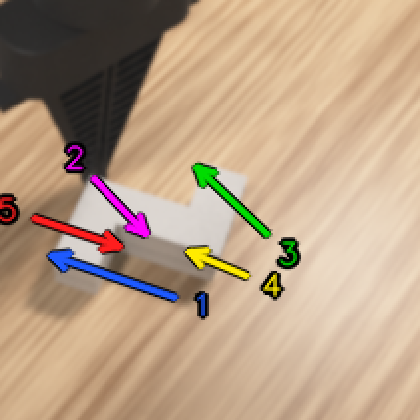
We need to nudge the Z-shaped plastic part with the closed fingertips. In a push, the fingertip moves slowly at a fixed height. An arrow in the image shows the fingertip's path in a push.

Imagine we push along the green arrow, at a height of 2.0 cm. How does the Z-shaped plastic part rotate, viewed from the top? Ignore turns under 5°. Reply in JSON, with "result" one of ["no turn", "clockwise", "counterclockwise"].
{"result": "counterclockwise"}
